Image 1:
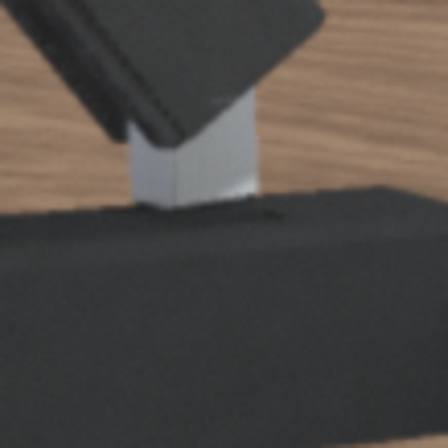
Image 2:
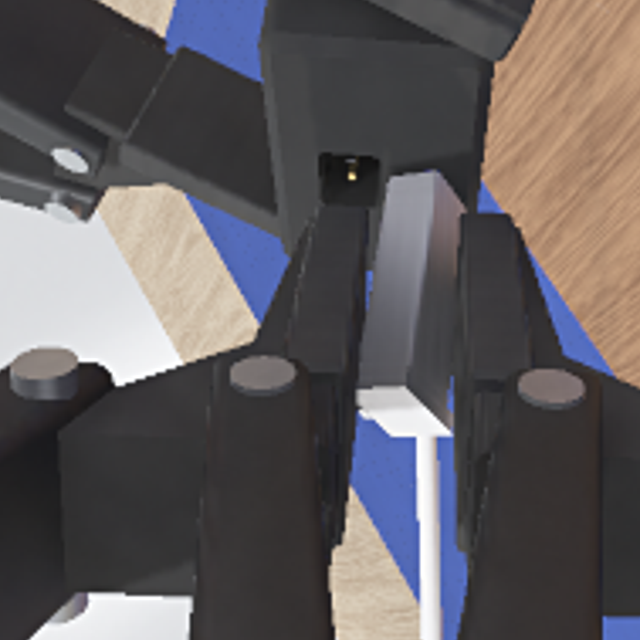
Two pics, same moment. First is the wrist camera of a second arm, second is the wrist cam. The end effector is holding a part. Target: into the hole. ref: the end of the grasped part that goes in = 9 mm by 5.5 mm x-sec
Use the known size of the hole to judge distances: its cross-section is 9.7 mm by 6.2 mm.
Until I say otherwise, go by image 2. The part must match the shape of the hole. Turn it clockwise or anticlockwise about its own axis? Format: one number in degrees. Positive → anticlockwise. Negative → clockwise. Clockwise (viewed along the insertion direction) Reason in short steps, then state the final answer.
Across its tip, its midline runs from (406,198) to (456,192)
Matched to the hole, that would run from (403,192) to (458,199)
So it's rolled about 25° anticlockwise
So: -25
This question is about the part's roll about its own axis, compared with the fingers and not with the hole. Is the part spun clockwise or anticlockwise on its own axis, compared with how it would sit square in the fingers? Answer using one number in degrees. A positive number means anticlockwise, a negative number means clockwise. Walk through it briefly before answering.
Across its tip, its midline runs from (406,198) to (456,192)
Square in the fingers, that would run from (403,192) to (458,199)
So it's rolled about 25° anticlockwise
So: 25
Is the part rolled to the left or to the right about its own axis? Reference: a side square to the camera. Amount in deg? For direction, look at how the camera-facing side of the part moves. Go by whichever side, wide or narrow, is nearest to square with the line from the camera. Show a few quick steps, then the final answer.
Across its tip, its midline runs from (406,198) to (456,192)
Square to the camera, that would run from (404,191) to (458,200)
So it's rolled about 28° to the left
So: Left, 28 degrees
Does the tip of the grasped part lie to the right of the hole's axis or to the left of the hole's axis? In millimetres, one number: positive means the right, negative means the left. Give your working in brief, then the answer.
Tip at (431,195), hole at (349,181)
Gap along the axis ≈ 0.5 mm
Pushed straight in, it lands at (431,191)
Its miss has a component of 82.2 px to the right
Scale that way ≈ 9.97 px/mm
Offset = 82.2 / 9.97 = 8.2 mm
So: 8.2
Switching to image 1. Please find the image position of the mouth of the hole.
(216,218)
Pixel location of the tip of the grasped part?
(194,198)
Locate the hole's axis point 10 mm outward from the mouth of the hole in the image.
(210,83)
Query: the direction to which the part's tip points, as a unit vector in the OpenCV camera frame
[0.02, 0.99, 0.13]
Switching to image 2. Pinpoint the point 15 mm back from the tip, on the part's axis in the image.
(410,331)
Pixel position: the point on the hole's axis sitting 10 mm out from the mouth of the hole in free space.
(338,269)
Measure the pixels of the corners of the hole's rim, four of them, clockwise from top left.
(317,152), (380,157), (380,209), (320,204)
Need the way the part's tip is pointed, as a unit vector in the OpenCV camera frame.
[0.13, -0.81, 0.58]
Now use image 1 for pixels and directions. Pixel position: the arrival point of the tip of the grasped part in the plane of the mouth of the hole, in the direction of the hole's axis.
(194,205)
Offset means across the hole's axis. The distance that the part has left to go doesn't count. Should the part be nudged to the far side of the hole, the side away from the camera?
No
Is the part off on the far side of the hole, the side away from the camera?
Yes
